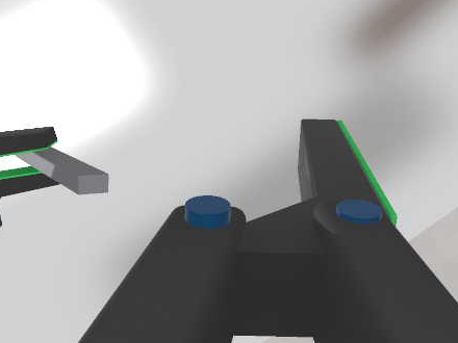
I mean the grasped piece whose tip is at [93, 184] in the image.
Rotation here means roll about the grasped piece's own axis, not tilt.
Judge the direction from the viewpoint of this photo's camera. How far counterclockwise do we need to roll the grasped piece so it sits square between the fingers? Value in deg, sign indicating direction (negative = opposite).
19
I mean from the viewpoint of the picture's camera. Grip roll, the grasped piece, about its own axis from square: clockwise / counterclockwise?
Clockwise
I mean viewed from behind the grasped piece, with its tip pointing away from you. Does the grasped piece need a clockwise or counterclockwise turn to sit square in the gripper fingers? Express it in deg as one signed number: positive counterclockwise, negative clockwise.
-19
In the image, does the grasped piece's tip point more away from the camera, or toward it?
Toward
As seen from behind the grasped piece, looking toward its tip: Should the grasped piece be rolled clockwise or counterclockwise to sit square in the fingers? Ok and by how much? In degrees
Clockwise, 19°
